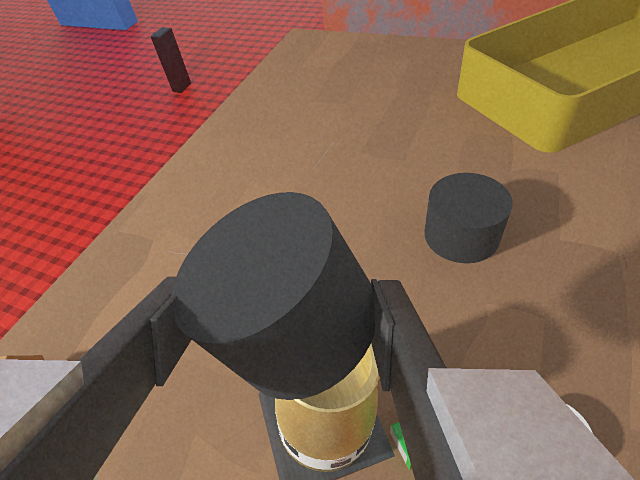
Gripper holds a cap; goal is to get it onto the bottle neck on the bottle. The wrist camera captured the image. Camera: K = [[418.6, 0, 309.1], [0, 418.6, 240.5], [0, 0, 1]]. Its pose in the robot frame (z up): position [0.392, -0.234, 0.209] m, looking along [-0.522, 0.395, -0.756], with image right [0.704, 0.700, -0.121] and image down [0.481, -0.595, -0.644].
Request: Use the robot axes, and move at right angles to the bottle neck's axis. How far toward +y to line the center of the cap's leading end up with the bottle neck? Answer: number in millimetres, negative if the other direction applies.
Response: 10.1
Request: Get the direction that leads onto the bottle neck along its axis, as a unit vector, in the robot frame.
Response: [-0.05, -0.11, -0.99]
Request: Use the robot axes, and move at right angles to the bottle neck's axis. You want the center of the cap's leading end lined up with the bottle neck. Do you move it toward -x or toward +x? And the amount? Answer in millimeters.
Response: +x, 1.1 mm
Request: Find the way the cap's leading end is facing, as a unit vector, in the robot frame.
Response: [0.27, 0.19, -0.94]
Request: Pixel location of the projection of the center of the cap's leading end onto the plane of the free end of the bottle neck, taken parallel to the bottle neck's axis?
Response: (306, 374)
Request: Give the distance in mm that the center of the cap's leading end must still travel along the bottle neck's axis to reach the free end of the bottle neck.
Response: 34.2 mm
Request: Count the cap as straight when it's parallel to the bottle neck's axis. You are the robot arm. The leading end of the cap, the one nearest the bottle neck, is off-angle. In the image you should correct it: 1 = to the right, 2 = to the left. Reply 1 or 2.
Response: 2
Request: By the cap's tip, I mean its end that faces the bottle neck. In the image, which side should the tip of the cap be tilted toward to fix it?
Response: Left
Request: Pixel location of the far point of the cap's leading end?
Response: (307, 264)
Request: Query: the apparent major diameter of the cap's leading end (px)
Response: 157 px
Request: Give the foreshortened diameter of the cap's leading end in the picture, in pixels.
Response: 118 px
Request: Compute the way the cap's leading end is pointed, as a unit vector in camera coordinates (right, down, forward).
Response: [0.43, 0.63, 0.65]
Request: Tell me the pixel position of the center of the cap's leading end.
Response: (305, 323)
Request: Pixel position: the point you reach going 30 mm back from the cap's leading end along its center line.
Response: (251, 263)
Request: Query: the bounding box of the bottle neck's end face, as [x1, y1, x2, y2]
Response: [278, 314, 379, 408]
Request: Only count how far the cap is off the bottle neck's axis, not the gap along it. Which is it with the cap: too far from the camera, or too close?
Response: Too close to the camera, 6.6 mm.
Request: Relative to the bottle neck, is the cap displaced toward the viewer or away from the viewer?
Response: Toward the viewer
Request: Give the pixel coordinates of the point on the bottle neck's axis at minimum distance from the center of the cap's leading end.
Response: (331, 305)
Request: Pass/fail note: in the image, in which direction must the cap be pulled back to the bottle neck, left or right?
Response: Right
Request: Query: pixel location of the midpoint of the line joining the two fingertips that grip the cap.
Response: (282, 304)
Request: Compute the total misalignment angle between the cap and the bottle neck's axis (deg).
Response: 25.4°
